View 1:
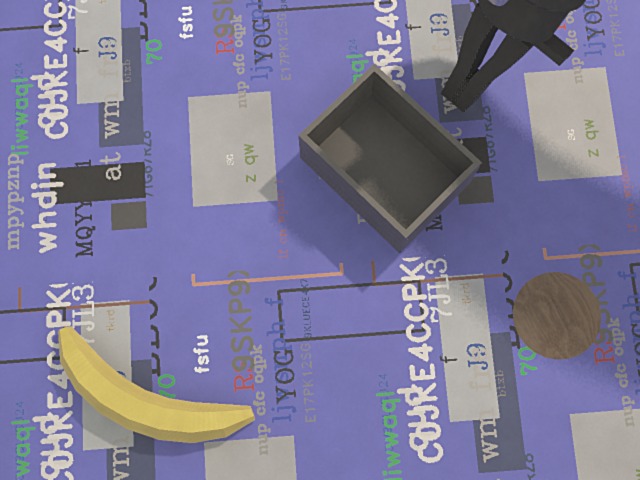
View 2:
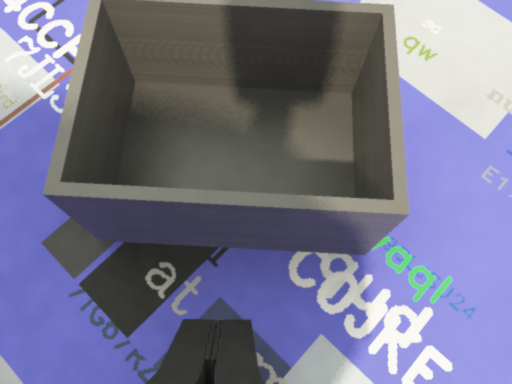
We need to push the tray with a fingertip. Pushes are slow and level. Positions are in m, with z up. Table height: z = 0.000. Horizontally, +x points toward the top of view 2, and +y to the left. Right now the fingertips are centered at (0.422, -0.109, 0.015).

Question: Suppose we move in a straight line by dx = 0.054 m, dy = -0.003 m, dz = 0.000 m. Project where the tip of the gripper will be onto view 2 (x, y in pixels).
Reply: (230, 191)

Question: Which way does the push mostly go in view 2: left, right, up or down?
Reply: up

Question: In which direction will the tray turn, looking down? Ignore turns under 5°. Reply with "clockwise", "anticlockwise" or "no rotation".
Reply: no rotation

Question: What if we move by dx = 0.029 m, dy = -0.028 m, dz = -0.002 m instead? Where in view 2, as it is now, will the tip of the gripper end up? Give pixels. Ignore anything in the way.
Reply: (301, 260)
